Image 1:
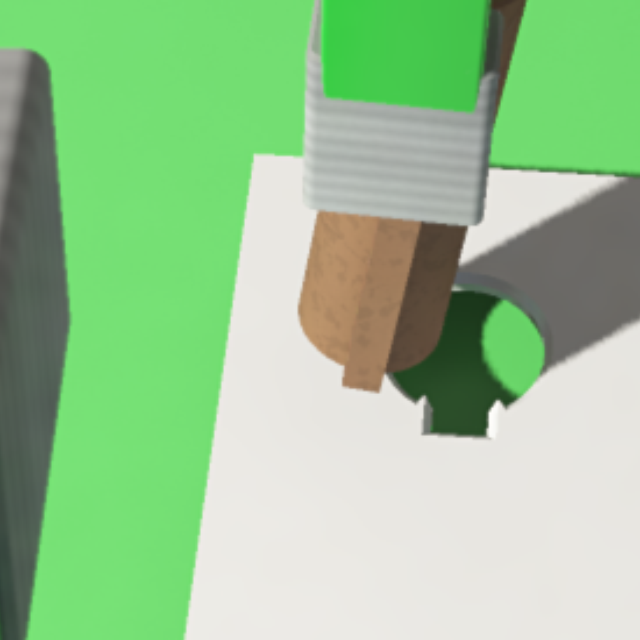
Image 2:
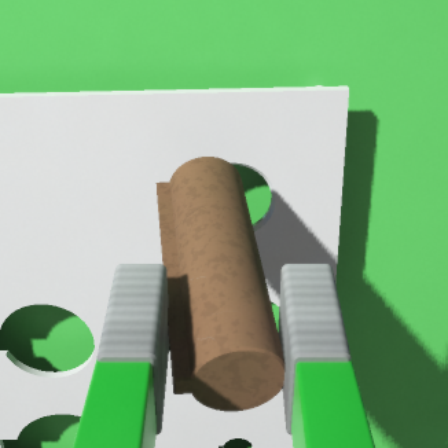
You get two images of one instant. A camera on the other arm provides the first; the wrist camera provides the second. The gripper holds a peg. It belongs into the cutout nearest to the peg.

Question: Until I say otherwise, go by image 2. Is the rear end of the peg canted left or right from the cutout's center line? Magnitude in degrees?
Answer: Right, 7°
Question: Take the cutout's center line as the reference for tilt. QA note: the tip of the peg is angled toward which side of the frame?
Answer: Left
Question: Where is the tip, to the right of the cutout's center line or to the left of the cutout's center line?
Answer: Left
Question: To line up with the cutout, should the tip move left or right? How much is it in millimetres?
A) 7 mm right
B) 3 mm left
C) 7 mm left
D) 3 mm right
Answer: A
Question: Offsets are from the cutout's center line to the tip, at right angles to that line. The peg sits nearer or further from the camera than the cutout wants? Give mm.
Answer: Nearer, 11 mm.
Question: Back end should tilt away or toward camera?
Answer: toward
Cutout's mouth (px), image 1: (465, 343)
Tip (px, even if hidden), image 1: (369, 319)
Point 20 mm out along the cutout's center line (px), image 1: (468, 244)
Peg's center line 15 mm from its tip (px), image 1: (389, 231)
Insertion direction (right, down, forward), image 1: [0.00, 0.69, 0.73]
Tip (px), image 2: (205, 186)
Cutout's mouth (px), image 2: (233, 201)
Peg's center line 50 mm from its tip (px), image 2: (233, 350)
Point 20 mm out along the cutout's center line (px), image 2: (234, 242)
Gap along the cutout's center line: 13 mm
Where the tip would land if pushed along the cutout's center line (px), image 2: (206, 161)
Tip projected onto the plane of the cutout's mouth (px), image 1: (369, 382)
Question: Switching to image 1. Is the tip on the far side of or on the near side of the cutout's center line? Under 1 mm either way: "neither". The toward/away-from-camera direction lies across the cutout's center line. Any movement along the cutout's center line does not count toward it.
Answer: Near side
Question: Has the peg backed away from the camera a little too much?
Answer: No
